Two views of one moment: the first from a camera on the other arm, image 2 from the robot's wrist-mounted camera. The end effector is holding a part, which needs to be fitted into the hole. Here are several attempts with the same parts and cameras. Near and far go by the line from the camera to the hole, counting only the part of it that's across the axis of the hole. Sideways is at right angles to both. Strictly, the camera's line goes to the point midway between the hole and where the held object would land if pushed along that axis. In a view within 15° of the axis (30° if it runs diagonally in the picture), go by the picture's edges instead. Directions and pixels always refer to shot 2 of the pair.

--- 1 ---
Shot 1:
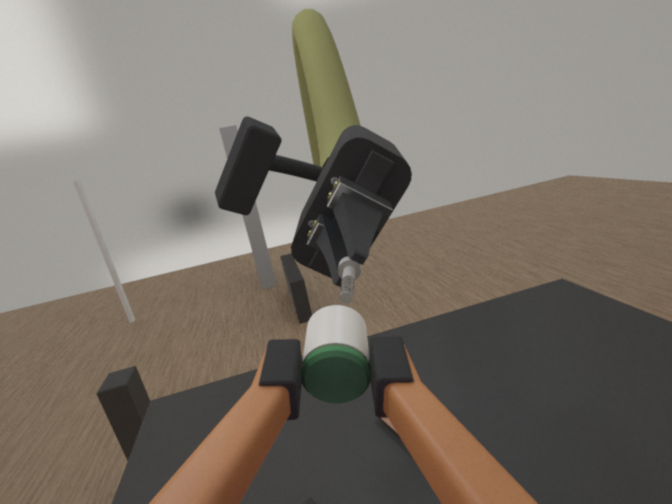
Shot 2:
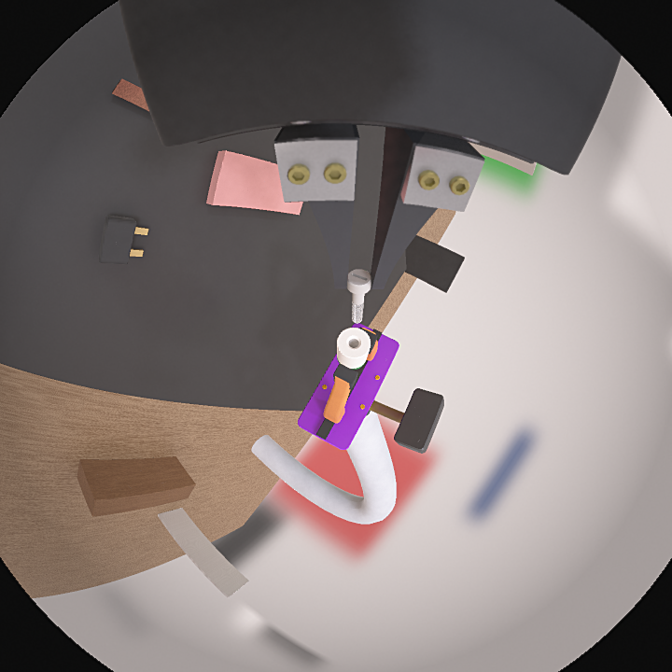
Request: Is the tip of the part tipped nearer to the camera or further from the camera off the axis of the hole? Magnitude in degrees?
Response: 5° nearer

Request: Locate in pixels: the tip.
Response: (356, 319)

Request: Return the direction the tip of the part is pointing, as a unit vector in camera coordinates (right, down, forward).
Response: [0.04, 0.51, 0.86]

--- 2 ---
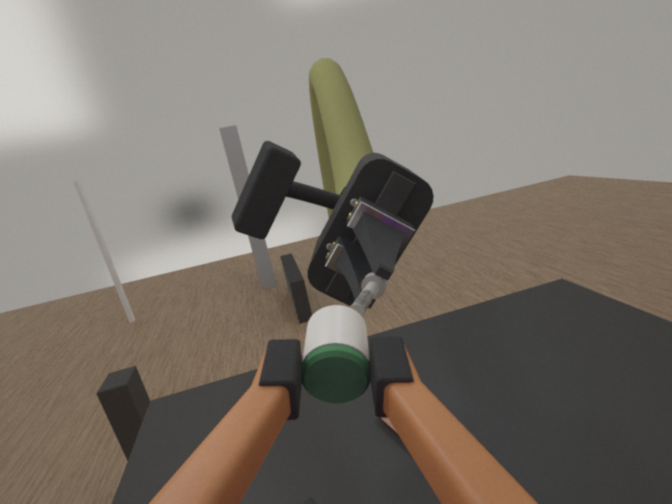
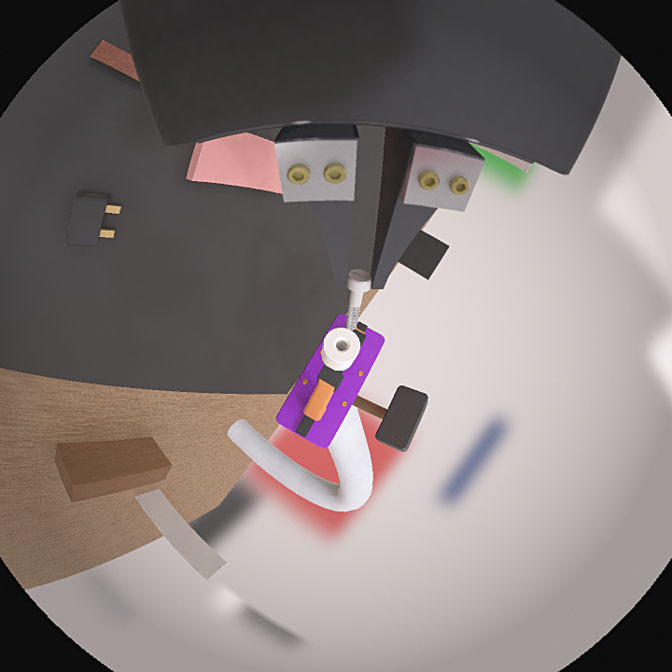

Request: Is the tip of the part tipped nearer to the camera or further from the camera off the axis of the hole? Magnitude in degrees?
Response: 19° nearer

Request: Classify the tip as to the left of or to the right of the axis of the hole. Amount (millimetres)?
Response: 1.1 mm right

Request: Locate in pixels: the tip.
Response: (351, 326)

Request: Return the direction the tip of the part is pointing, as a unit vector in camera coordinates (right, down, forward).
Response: [-0.08, 0.65, 0.75]

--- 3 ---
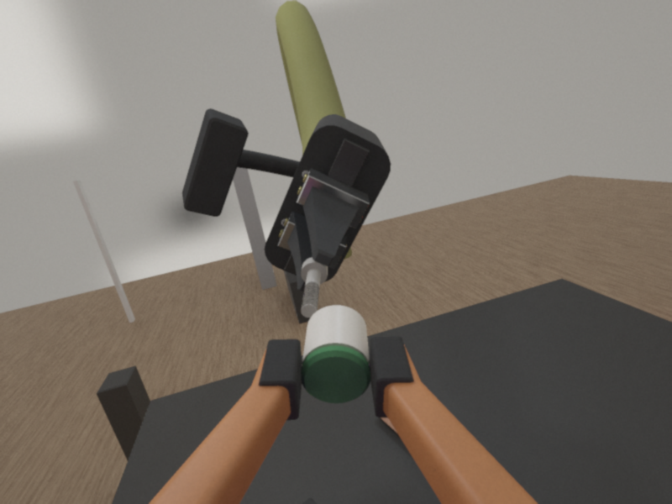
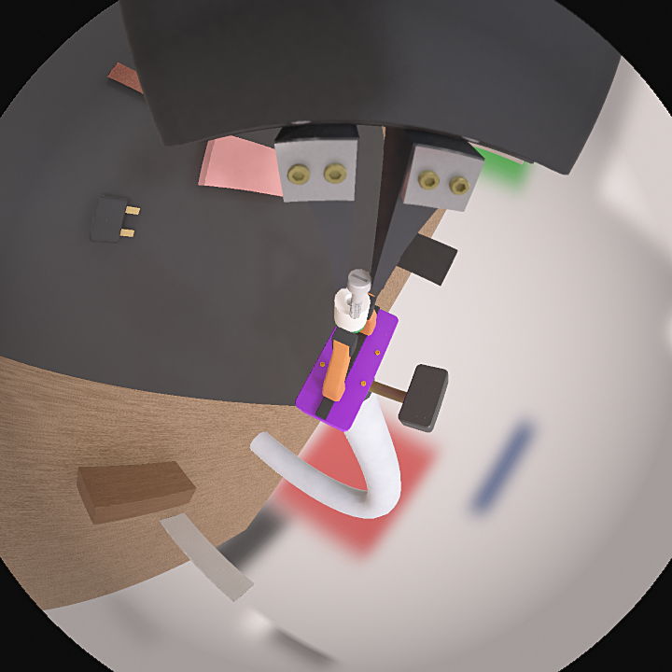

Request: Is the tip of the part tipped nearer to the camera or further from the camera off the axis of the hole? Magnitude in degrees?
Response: 0°

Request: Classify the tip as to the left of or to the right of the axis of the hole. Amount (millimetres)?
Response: 2.5 mm right

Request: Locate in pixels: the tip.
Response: (354, 315)

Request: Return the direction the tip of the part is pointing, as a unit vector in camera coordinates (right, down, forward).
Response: [0.00, 0.42, 0.91]

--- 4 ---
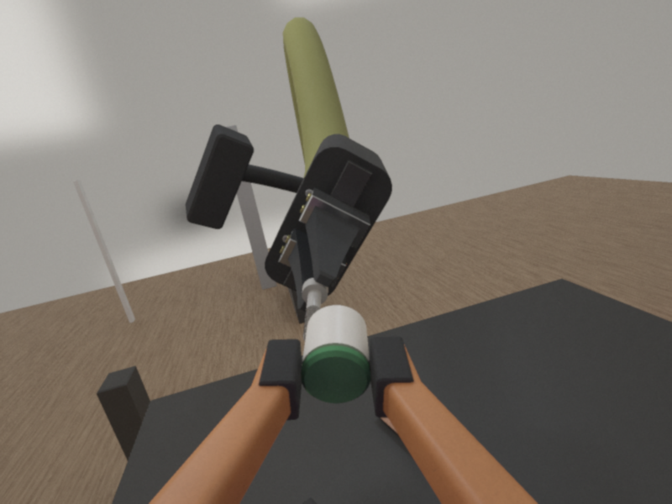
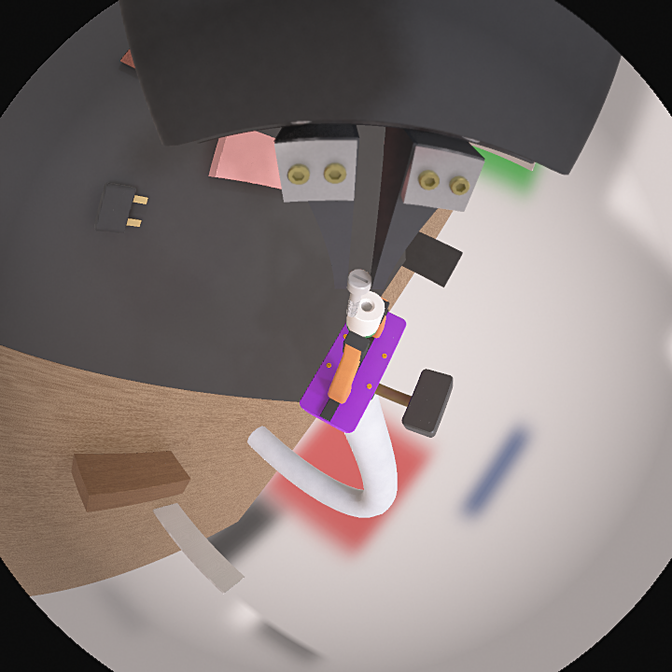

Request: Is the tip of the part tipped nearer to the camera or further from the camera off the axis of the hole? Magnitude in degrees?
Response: 1° further

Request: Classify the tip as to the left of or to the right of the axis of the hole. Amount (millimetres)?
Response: 7.8 mm left

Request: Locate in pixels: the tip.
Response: (351, 312)

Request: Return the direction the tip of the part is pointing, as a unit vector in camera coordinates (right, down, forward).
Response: [-0.06, 0.38, 0.92]

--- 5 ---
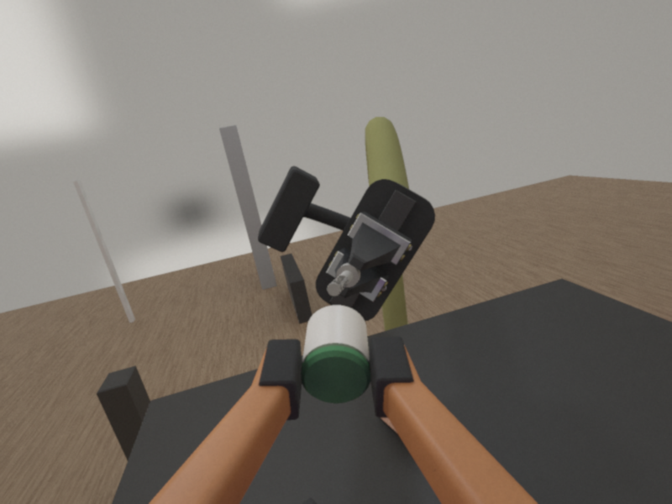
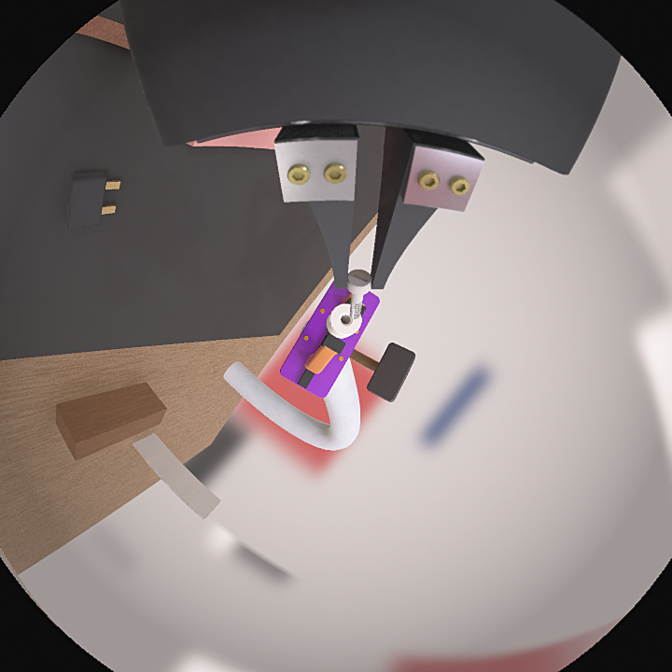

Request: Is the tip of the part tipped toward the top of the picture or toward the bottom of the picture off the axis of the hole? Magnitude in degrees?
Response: 19° down

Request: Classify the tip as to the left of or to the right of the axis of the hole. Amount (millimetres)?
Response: 0.1 mm right

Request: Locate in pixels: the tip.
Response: (354, 315)

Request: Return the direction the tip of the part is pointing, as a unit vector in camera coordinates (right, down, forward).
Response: [0.00, 0.42, 0.91]
